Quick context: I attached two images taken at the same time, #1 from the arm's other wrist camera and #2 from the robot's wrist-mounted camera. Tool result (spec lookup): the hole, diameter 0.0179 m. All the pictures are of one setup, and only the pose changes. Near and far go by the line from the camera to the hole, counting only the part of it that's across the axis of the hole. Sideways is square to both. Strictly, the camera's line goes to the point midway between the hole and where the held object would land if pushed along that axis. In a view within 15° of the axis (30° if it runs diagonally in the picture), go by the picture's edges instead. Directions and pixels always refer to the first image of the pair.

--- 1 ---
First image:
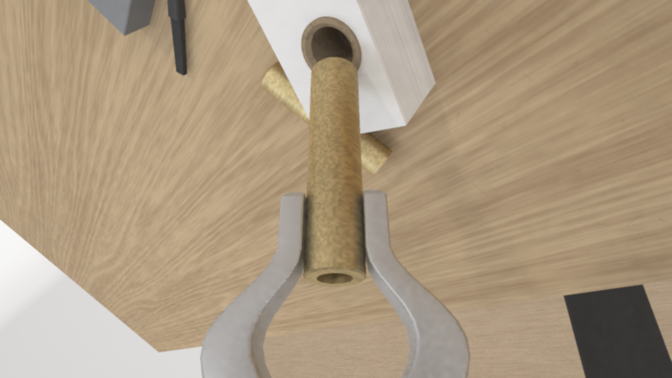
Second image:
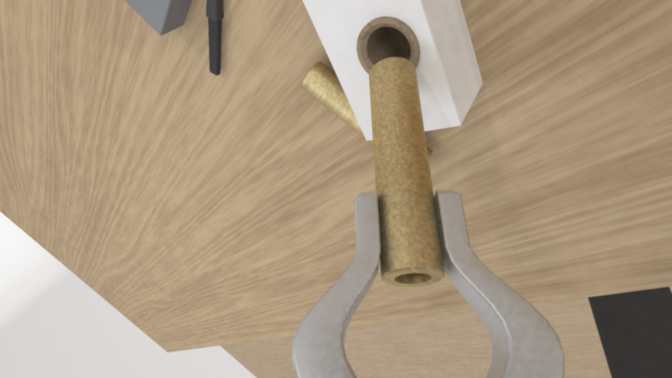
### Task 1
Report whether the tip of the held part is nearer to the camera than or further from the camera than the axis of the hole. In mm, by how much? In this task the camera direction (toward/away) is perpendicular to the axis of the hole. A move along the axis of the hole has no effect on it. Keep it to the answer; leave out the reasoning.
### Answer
0.0 mm
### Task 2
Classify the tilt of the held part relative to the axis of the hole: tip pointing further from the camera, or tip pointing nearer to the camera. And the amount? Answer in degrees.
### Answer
Further, 7.6 degrees
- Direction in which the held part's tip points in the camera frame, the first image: [0.00, -0.87, 0.49]
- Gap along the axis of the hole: 6.0 mm

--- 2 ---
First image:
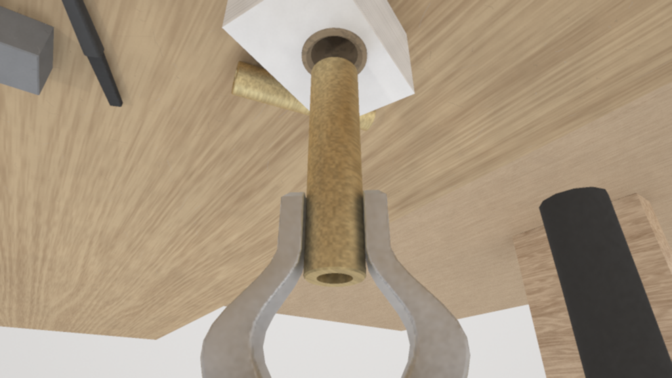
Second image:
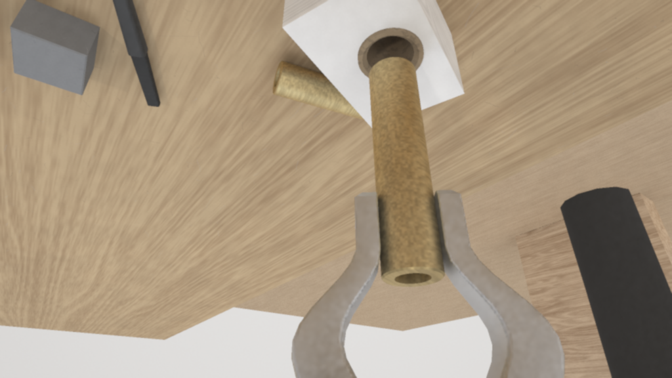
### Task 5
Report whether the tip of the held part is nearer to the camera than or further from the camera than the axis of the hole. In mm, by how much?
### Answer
0.0 mm
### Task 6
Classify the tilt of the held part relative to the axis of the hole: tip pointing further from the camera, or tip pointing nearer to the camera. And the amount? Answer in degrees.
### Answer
0.0 degrees
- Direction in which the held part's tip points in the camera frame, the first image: [0.00, -0.87, 0.49]
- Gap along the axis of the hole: 8.6 mm

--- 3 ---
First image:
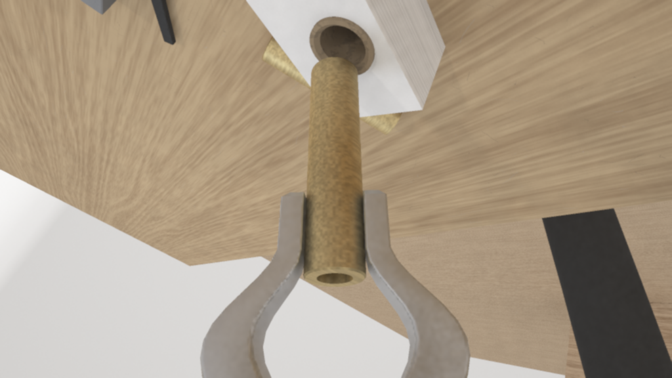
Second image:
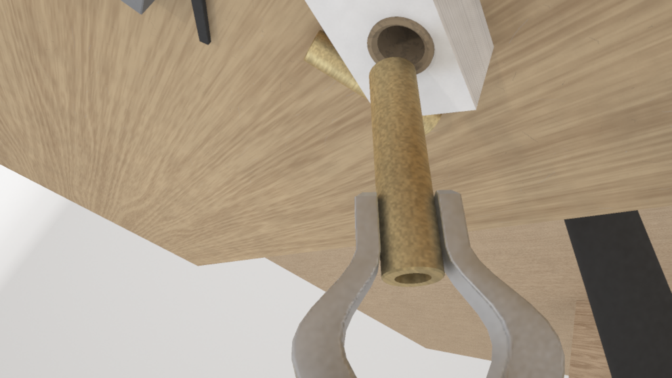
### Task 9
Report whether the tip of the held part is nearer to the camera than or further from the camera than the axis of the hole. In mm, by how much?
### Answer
Further, 5.0 mm
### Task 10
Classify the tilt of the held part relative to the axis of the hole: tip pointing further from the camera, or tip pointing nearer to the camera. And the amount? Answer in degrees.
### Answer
Further, 9.5 degrees
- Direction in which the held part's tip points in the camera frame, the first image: [0.00, -0.87, 0.49]
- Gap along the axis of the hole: 7.3 mm

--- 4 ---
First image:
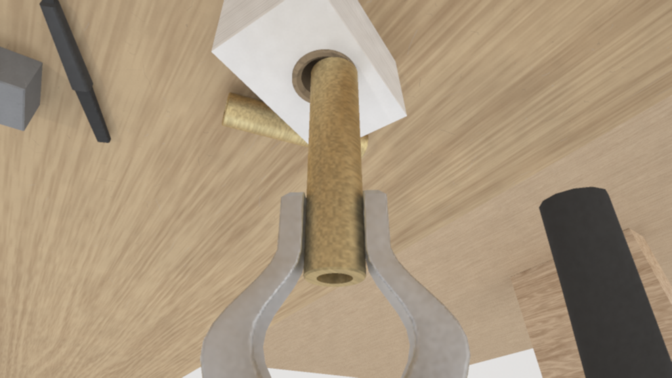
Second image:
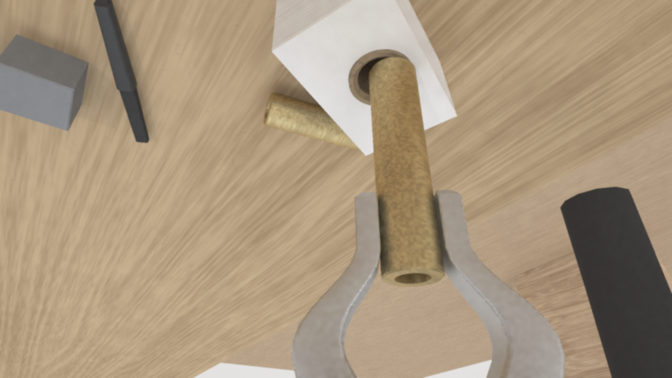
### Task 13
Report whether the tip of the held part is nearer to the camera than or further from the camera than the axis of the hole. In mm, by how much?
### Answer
Nearer, 3.3 mm
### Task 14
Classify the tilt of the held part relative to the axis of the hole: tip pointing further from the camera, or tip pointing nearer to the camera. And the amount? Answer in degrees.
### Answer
Nearer, 6.7 degrees
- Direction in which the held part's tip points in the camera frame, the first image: [0.00, -0.87, 0.49]
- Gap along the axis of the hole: 1.2 mm
